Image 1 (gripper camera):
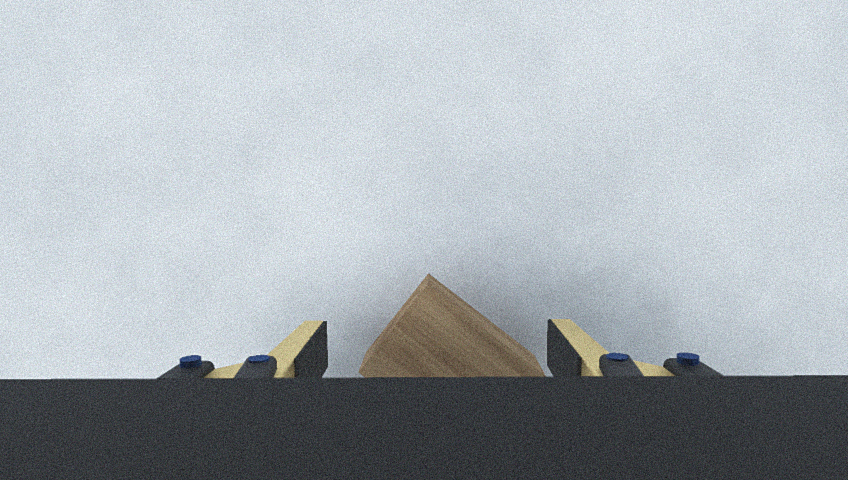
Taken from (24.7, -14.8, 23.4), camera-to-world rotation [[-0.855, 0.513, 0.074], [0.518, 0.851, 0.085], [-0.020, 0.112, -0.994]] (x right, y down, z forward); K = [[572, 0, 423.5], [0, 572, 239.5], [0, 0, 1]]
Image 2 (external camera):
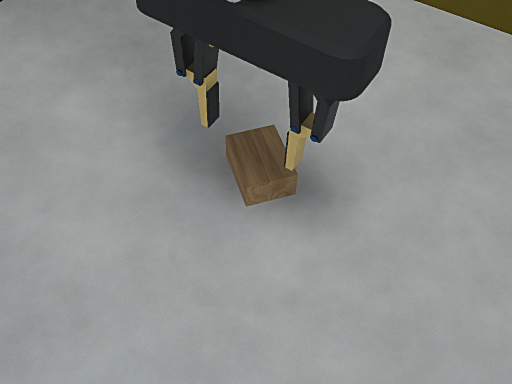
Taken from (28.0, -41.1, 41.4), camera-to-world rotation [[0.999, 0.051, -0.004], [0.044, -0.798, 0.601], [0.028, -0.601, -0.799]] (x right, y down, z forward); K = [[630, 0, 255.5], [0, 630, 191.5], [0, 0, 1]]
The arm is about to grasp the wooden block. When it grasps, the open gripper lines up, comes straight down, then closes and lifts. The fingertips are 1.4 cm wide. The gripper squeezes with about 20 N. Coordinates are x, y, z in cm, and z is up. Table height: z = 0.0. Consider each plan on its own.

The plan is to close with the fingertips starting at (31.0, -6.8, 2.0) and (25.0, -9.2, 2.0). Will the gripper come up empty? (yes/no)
no

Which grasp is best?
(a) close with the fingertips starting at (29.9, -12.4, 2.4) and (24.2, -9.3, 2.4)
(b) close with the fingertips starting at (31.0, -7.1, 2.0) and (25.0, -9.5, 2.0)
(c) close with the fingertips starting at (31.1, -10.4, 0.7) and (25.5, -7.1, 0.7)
(b)

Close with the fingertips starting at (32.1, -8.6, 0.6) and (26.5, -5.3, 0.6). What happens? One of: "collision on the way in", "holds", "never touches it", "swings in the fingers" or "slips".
collision on the way in

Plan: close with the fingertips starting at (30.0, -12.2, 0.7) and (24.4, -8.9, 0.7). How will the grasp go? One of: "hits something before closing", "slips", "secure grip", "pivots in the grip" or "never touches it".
slips

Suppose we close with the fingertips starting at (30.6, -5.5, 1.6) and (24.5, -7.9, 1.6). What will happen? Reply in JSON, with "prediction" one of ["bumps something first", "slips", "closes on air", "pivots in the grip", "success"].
{"prediction": "success"}

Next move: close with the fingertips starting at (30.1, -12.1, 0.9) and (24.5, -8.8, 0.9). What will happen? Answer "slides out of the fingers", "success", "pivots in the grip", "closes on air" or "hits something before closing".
slides out of the fingers

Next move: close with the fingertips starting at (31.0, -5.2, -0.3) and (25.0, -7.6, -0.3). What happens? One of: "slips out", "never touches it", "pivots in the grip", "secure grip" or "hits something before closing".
hits something before closing

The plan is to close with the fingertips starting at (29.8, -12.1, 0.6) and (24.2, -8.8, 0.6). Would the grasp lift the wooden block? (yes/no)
no
